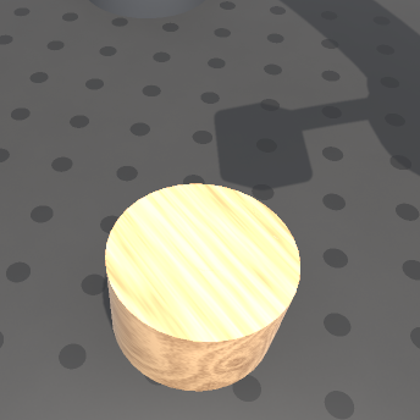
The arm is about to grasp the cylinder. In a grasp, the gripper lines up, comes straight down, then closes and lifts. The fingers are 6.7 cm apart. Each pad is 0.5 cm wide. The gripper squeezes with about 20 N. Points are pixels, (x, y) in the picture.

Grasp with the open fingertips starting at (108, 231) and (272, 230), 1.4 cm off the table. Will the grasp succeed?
No.
